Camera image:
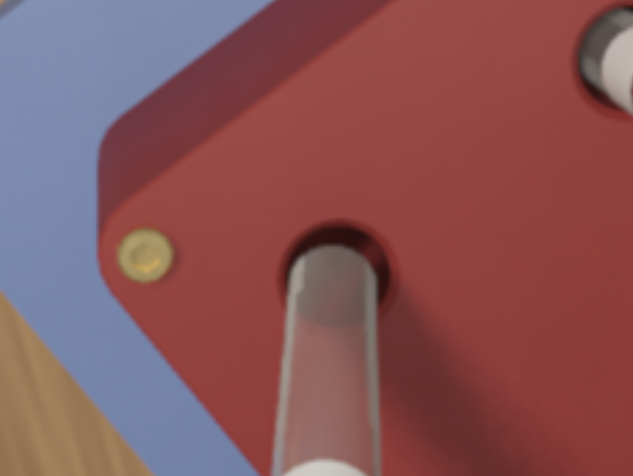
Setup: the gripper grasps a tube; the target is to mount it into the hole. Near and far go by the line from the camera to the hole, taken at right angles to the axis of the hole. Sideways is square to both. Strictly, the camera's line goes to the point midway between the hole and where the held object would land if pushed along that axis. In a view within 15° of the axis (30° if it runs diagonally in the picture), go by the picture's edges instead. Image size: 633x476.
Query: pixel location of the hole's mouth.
x=338, y=279
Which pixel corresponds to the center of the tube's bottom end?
x=332, y=282
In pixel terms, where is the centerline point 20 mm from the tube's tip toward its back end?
x=330, y=366
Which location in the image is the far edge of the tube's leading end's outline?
x=347, y=316
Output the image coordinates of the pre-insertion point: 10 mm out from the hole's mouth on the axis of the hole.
x=351, y=308
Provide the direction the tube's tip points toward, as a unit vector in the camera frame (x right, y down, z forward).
[0.03, -0.30, 0.95]
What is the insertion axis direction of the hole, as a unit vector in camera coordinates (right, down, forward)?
[-0.10, -0.21, 0.97]
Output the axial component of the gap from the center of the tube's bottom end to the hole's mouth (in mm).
5
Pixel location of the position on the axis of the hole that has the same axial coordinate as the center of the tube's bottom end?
x=344, y=293
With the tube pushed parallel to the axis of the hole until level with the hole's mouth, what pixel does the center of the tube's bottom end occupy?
x=327, y=269
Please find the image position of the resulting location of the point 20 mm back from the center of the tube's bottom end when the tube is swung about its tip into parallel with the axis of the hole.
x=358, y=346
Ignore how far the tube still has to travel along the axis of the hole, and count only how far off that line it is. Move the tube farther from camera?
Yes
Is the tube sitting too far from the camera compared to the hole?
No
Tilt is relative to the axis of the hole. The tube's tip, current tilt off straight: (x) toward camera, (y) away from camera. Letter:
x
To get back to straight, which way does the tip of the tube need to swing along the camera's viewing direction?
Away from the camera
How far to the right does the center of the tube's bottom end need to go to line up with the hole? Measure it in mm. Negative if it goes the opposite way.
1
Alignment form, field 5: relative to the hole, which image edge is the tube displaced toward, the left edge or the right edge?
Left edge
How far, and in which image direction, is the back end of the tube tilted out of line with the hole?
9° to the left
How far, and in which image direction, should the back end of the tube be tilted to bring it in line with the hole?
9° to the right
